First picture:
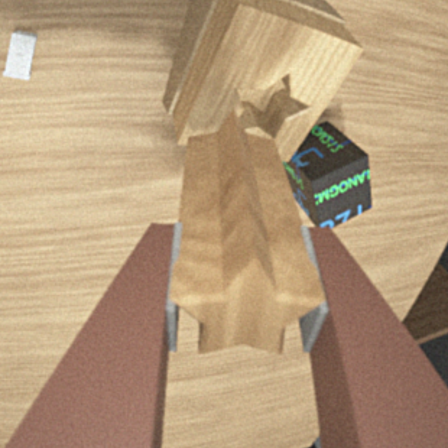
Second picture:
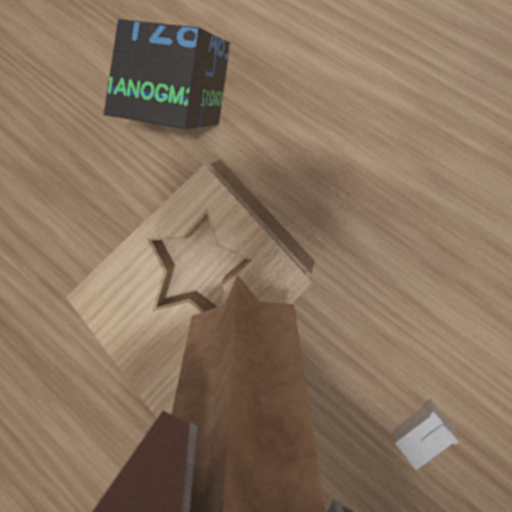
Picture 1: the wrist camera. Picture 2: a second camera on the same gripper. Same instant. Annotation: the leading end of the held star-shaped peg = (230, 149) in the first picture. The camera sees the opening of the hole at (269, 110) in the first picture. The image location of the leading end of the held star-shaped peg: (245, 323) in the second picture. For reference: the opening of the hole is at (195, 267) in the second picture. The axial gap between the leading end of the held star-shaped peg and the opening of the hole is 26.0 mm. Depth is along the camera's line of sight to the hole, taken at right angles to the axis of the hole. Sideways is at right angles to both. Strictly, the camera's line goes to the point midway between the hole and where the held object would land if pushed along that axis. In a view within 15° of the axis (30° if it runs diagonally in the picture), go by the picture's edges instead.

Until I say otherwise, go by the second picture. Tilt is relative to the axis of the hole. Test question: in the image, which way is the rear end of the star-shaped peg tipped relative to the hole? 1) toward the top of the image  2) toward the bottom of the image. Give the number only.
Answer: 2
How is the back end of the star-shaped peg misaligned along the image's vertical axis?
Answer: Tilted down
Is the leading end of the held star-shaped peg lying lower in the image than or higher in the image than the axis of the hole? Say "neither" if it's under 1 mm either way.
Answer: Lower
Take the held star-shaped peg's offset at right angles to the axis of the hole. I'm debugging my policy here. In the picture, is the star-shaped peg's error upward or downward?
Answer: Downward
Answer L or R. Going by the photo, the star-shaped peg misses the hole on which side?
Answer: R
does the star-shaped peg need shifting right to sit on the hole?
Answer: no
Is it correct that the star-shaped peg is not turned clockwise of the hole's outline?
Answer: Yes
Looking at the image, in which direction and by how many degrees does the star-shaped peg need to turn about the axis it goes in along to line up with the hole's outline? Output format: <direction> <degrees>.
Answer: clockwise 18
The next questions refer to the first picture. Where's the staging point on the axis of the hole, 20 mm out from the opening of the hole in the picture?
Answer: (282, 140)
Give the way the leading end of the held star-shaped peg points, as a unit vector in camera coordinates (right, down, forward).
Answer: [0.03, -0.52, 0.85]
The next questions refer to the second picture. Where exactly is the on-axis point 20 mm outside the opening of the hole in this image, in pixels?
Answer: (188, 274)
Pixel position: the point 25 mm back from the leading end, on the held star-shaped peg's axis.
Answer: (243, 382)
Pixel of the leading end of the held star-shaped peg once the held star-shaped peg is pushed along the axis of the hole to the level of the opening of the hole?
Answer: (246, 307)
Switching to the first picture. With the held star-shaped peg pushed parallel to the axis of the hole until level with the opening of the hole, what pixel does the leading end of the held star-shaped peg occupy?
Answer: (218, 108)
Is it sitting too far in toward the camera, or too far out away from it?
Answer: Too far in toward the camera
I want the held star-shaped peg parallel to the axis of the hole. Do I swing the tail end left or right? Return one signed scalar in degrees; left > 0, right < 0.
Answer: -2
